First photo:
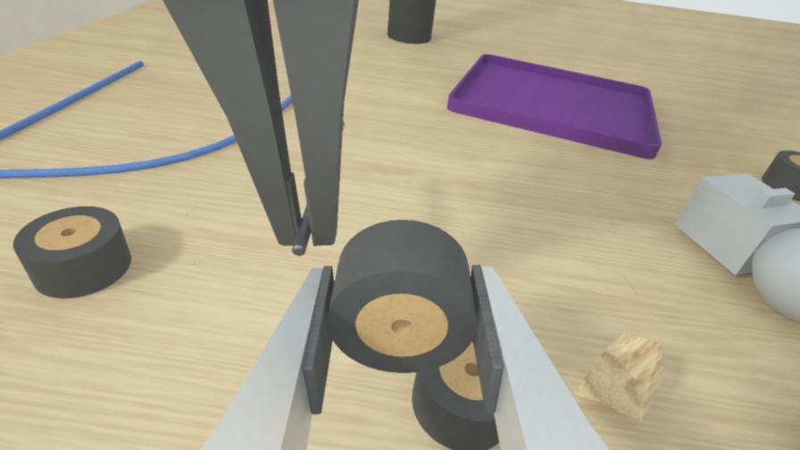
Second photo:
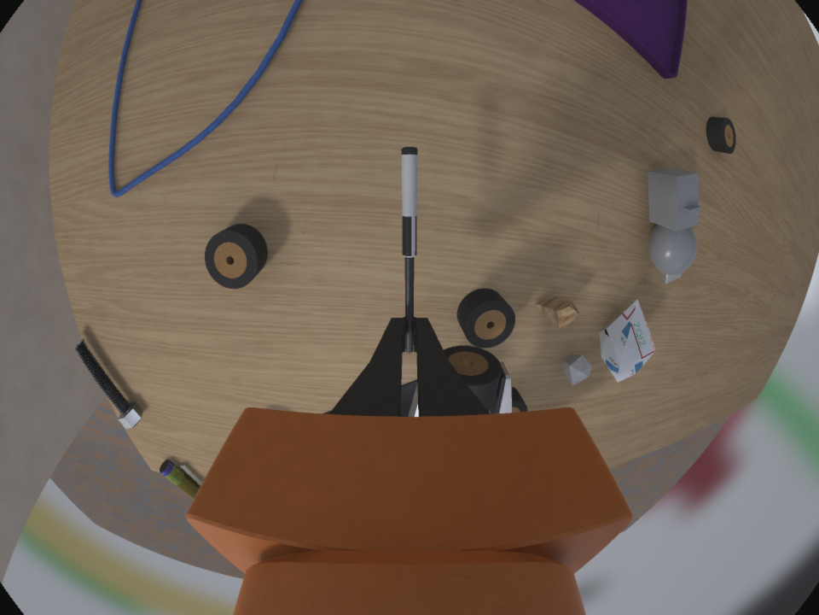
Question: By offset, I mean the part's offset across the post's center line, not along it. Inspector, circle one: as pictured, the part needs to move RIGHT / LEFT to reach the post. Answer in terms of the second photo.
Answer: Left
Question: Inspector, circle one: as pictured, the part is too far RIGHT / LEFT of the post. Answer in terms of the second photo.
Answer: Right
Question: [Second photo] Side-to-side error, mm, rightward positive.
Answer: 29.3 mm
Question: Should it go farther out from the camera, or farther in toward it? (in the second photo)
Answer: Farther in toward the camera, 4.2 mm.
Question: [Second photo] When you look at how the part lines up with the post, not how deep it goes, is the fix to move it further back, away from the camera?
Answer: No
